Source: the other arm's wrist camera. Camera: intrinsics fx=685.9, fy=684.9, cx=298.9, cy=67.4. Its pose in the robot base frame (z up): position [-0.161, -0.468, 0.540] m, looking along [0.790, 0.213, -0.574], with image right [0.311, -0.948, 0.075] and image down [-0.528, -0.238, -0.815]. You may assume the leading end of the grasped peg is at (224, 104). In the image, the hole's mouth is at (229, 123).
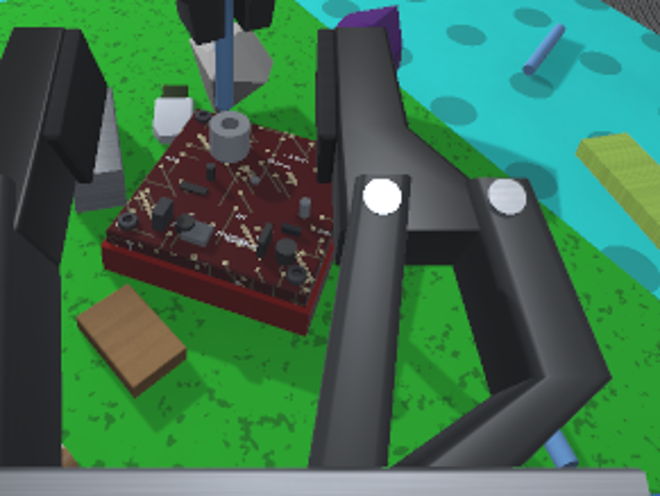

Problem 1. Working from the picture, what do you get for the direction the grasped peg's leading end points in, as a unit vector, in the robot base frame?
[0.10, 0.03, -0.99]
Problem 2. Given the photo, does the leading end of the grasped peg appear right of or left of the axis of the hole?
Left
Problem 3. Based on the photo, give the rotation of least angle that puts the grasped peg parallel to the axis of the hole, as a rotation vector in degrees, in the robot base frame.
[-2, 6, 0]
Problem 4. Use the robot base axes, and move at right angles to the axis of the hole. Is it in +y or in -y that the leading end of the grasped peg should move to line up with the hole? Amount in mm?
-y, 2 mm
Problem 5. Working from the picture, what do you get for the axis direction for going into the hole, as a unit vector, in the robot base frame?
[0.00, 0.00, -1.00]
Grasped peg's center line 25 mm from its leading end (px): (224, 53)
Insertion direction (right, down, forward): [-0.08, 0.82, 0.57]
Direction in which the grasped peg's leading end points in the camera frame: [-0.07, 0.75, 0.66]
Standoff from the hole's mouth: 9 mm
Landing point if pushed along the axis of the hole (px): (224, 123)
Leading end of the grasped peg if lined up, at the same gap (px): (230, 104)
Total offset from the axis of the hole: 2 mm
